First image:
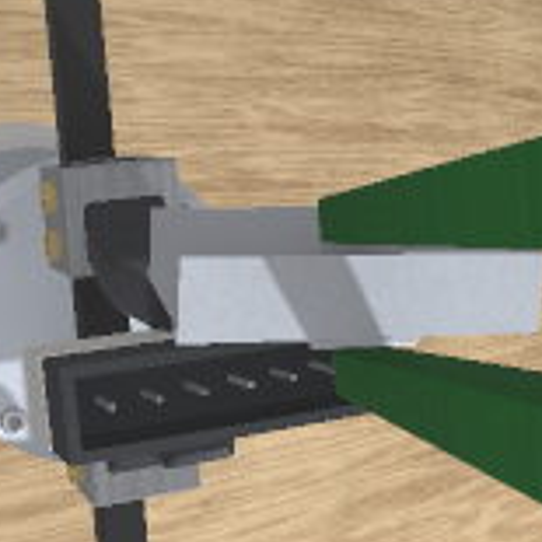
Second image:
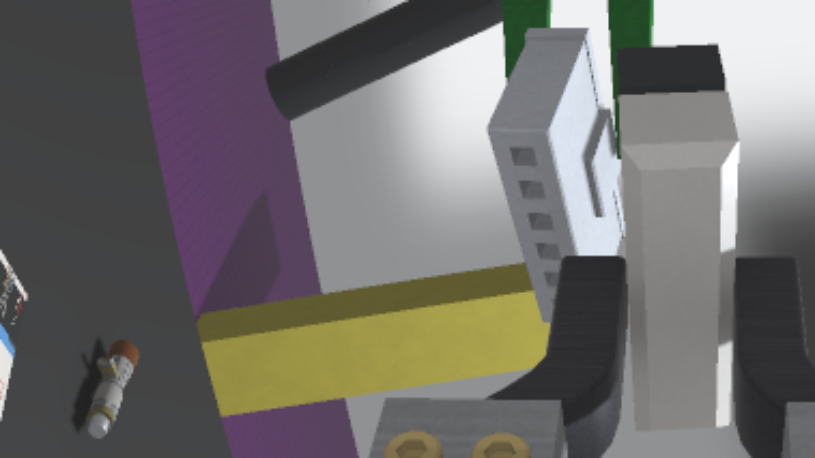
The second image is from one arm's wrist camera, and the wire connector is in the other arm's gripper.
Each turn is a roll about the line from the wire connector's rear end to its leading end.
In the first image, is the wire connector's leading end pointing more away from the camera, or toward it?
Away

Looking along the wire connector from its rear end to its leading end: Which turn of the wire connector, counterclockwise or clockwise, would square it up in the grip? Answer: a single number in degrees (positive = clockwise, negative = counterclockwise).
-6

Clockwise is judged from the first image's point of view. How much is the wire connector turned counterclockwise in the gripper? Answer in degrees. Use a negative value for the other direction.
-6

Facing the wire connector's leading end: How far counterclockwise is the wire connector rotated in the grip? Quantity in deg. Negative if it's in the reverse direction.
6
